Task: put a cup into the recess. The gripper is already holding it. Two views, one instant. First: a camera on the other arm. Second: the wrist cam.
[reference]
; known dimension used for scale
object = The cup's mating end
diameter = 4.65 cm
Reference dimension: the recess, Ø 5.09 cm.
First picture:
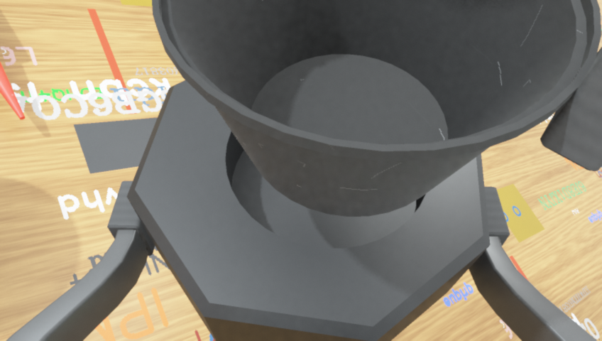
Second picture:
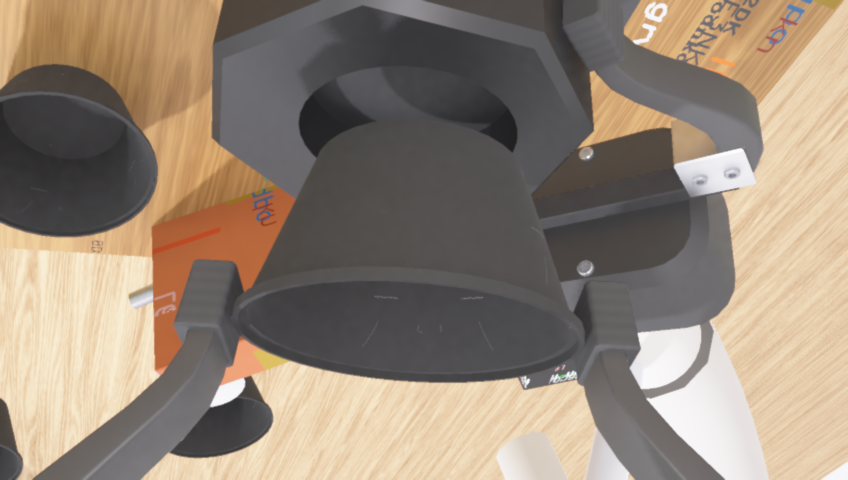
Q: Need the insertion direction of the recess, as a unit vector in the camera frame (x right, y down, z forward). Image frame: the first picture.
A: [-0.02, 0.54, 0.84]
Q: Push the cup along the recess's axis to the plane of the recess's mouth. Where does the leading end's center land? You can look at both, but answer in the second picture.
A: [421, 135]
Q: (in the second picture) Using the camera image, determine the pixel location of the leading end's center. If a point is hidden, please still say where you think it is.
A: [419, 180]
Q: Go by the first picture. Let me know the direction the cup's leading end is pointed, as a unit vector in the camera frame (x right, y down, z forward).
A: [-0.01, 0.55, 0.83]
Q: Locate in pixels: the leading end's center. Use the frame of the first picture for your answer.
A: [347, 125]
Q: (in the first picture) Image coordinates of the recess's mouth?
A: [328, 153]
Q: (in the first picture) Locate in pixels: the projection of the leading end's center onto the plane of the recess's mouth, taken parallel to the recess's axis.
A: [342, 156]
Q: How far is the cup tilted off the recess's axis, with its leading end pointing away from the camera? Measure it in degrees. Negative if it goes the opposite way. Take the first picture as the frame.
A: 0
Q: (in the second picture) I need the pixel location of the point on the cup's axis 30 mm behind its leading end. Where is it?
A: [410, 306]
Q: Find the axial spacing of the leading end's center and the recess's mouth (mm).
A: 12.1 mm
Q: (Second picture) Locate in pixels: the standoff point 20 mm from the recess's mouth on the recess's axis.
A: [402, 213]
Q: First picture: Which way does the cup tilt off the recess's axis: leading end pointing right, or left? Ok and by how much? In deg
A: right, 1°
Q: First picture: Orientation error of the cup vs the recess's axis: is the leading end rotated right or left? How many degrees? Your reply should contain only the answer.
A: right, 1°
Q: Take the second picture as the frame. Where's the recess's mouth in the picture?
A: [407, 138]
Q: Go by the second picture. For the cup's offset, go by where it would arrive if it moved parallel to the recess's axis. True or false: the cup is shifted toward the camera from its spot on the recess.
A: True
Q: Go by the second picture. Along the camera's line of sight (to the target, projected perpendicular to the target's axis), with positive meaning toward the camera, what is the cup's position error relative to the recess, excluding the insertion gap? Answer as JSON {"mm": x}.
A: {"mm": 1.6}
